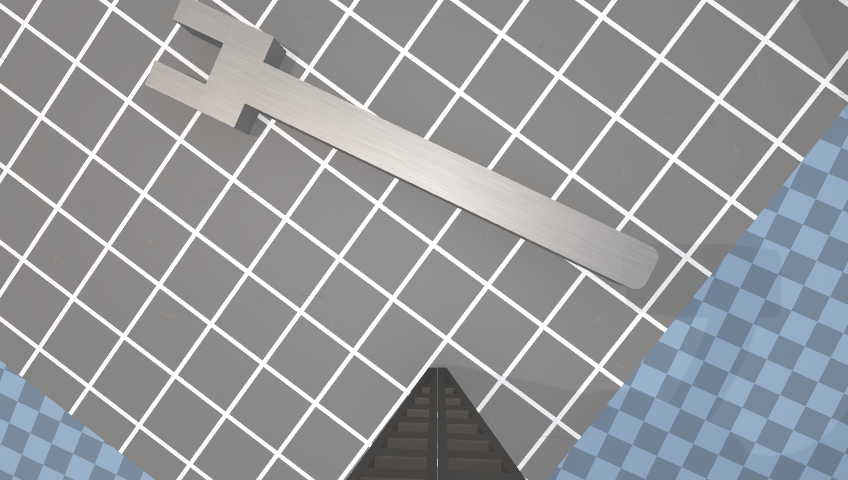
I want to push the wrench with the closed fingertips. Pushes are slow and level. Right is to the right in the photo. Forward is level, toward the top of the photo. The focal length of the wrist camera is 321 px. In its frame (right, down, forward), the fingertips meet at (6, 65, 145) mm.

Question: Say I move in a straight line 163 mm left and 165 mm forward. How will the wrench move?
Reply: It slides along with almost no turn.
